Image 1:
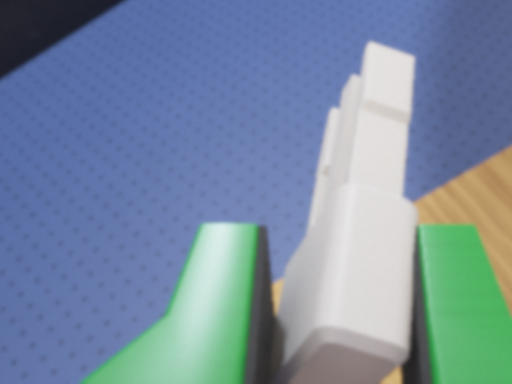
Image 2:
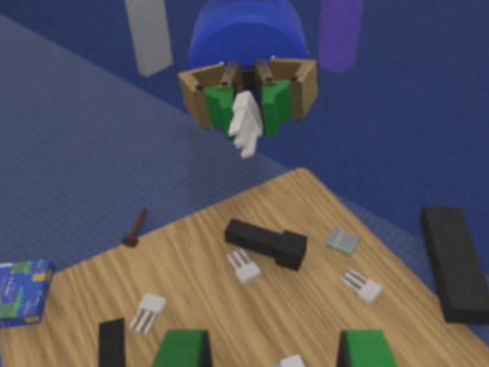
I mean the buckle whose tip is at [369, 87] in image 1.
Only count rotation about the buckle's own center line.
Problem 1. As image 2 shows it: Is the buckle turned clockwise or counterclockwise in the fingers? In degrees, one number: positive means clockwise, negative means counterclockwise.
-19
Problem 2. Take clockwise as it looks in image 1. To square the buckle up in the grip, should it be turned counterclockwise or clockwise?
Counterclockwise
